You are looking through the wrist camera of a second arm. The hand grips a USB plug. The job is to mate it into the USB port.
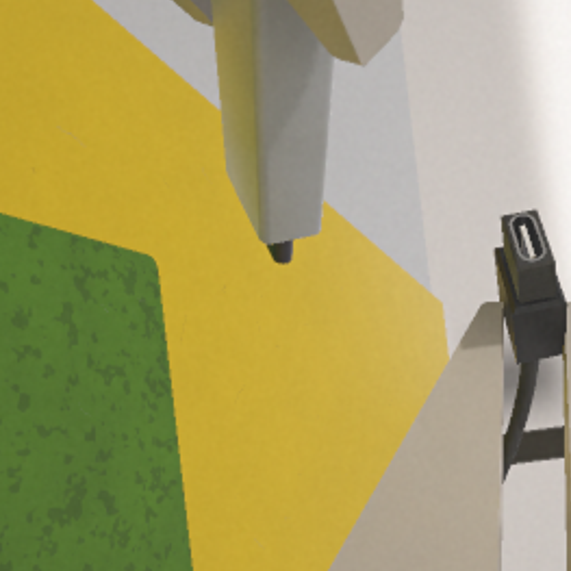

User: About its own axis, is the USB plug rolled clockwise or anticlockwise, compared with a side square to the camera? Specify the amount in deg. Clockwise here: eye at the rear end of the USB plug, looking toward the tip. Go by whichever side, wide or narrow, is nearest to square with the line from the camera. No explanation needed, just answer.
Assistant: Anticlockwise, 20°

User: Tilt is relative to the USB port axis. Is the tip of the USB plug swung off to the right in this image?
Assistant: No.

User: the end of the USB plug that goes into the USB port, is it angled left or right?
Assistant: left

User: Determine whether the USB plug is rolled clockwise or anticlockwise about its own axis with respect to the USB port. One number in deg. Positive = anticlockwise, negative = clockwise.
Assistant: 19

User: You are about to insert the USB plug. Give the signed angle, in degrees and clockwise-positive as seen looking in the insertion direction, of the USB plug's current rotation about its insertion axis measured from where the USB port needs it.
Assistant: -19°
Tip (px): (274, 241)
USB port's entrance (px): (527, 237)
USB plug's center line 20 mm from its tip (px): (273, 116)
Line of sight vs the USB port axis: 44°

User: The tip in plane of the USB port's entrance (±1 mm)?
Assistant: No
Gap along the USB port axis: 8.9 mm
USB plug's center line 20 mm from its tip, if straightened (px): (199, 107)
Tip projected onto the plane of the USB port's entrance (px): (297, 284)
